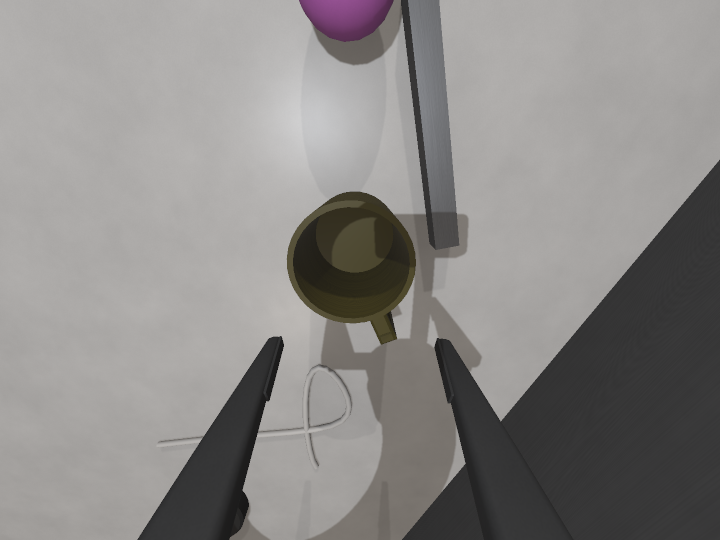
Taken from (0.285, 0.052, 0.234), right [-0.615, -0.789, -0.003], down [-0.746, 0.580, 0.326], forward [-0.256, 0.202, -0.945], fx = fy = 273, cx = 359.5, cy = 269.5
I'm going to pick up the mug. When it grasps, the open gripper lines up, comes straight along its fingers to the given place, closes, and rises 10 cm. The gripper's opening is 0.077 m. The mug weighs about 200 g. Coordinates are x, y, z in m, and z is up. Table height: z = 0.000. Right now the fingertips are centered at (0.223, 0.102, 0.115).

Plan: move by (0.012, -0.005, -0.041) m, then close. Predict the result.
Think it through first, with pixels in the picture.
Open fingertips: (293, 286) and (415, 288)
Their height above the table: 0.075 m
Way in: clear.
The fingers overlap it by 0.015 m from their tips.
Width at the pads: 0.065 m
Once gripped, the pads press on it about 10° from head-on.
Weight: about 200 g
Center of mass: (356, 253)
The pads can hold that.
Answer: It's held firmly, and lifts cleanly.

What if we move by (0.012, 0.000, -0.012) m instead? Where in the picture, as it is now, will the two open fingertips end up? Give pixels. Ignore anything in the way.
(273, 312) and (417, 314)

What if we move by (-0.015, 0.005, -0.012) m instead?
(300, 351) and (436, 353)

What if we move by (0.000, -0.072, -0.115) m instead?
(381, 218) and (471, 220)

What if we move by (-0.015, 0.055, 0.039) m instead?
(187, 485) and (369, 488)
